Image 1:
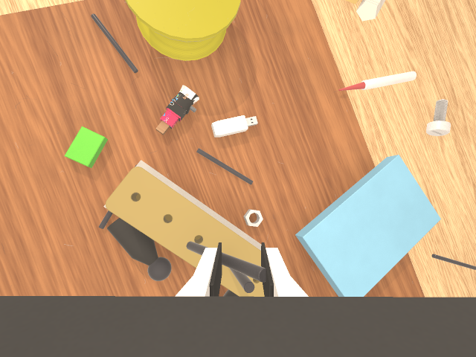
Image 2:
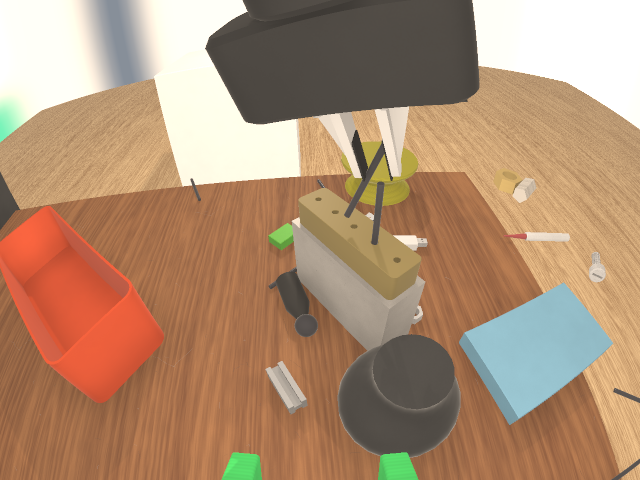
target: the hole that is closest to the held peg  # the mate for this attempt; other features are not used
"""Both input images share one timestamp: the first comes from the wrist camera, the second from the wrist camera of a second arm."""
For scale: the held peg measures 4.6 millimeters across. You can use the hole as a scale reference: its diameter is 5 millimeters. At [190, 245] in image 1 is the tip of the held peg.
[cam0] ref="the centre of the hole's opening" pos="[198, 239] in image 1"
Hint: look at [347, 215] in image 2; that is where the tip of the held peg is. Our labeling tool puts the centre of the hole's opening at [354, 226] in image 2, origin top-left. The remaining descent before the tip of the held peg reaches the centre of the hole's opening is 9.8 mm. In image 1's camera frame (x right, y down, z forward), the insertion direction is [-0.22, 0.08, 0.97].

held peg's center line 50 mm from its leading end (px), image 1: [240, 265]
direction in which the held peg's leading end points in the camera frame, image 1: [-0.54, 0.07, 0.84]
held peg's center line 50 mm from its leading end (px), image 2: [375, 161]
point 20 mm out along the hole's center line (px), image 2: [355, 204]
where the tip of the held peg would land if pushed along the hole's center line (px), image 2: [346, 226]
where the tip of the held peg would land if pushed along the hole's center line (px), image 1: [189, 242]
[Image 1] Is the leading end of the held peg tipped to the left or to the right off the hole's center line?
left
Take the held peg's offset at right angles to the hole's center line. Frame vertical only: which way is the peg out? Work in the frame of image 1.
Toward the bottom
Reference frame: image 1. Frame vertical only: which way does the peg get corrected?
Toward the top
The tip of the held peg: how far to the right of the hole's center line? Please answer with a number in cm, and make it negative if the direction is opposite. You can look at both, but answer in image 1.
-0.52
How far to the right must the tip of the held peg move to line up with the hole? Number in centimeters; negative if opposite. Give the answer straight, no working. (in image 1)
0.52
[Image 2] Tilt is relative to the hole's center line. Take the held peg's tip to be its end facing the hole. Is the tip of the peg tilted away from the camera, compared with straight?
Yes
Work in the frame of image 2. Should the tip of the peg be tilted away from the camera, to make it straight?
No
